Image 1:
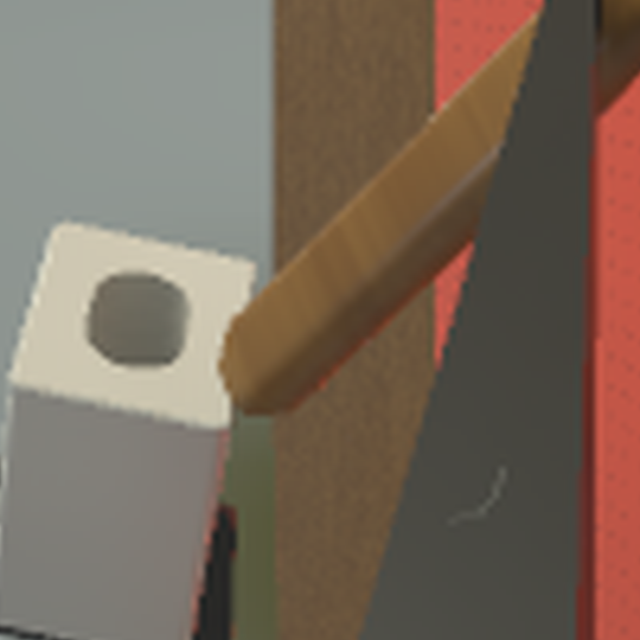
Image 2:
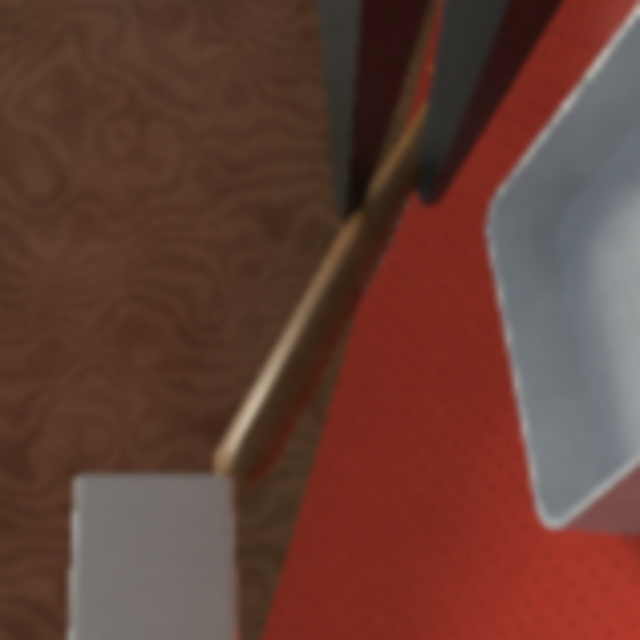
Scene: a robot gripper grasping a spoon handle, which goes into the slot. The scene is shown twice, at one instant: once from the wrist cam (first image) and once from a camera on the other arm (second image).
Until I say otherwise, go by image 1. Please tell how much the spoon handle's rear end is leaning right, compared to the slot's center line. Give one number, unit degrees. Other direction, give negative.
+27
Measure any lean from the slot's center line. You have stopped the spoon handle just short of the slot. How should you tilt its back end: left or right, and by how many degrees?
Left, 27°
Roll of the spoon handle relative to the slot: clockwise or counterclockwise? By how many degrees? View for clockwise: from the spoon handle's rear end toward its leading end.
30° counterclockwise
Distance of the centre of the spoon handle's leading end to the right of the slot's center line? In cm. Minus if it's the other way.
+1.1
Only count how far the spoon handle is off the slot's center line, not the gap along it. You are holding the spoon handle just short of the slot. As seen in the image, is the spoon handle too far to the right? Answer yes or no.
Yes
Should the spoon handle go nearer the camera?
No
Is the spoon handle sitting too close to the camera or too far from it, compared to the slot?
Too close
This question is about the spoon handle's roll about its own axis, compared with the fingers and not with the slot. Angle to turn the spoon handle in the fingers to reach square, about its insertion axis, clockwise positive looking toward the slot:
+34°
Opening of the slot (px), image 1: [138, 319]
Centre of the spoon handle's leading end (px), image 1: [239, 387]
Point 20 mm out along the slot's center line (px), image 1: [164, 163]
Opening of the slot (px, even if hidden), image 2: [153, 521]
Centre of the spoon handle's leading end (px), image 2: [231, 483]
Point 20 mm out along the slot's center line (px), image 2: [153, 406]
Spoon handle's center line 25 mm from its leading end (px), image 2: [302, 354]
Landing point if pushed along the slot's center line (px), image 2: [232, 491]
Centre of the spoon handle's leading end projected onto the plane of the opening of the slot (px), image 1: [237, 397]
